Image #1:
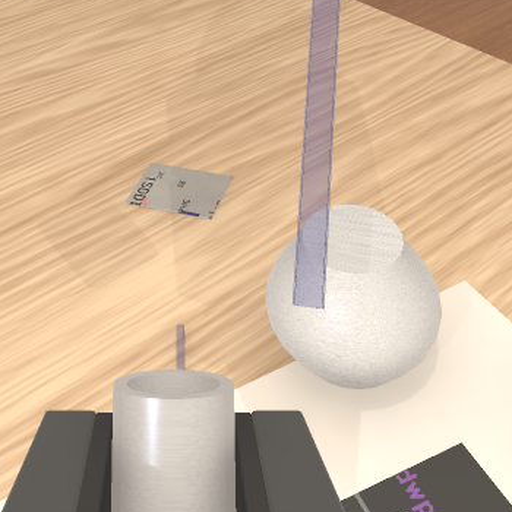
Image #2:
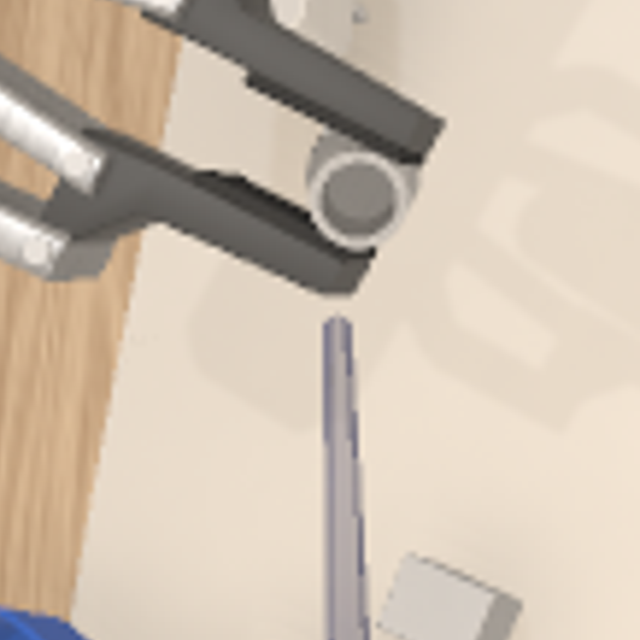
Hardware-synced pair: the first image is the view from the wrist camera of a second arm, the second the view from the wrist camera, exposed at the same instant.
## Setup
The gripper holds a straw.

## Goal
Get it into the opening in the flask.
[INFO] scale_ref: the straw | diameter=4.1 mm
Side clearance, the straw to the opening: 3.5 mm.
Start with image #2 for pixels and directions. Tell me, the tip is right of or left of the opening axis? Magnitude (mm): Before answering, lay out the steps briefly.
Tip at (337, 329), opening at (358, 200)
Gap along the axis ≈ 7.8 mm
Pushed straight in, it lands at (338, 321)
Its miss has a component of 19.8 px left
Scale that way ≈ 6.86 px/mm
Offset = 19.8 / 6.86 = 2.9 mm
Final answer: Left, 2.9 mm
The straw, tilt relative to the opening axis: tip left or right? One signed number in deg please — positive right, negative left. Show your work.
Tip at (337, 329)
50 mm back along its center line: (341, 451)
If it were straight, that would be at (326, 390)
The difference has a component of 14.6 px right
At about 8.43 px/mm, that's 14.6 / 8.43 = 1.7 mm
Its back end leans asin(1.7 / 50) = 2° that way, so its tip points left
Final answer: -2
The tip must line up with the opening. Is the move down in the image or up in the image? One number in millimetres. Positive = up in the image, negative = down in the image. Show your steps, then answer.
Tip at (337, 329), opening at (358, 200)
Gap along the axis ≈ 7.8 mm
Pushed straight in, it lands at (338, 321)
Its miss has a component of 121.3 px down in the image
Scale that way ≈ 6.71 px/mm
Offset = 121.3 / 6.71 = 18.1 mm
Final answer: 18.1
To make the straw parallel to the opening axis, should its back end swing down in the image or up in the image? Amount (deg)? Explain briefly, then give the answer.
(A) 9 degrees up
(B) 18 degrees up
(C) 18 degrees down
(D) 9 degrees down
Tip at (337, 329)
50 mm back along its center line: (341, 451)
If it were straight, that would be at (326, 390)
The difference has a component of 61.5 px down in the image
At about 8.21 px/mm, that's 61.5 / 8.21 = 7.5 mm
Its back end leans asin(7.5 / 50) = 9° that way, so its tip points up in the image
Final answer: A
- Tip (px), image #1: (308, 306)
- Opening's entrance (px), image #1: (173, 383)
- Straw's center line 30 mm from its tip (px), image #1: (321, 82)
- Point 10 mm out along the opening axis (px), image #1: (173, 295)
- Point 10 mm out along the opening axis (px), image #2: (357, 205)
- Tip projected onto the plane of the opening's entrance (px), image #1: (310, 372)
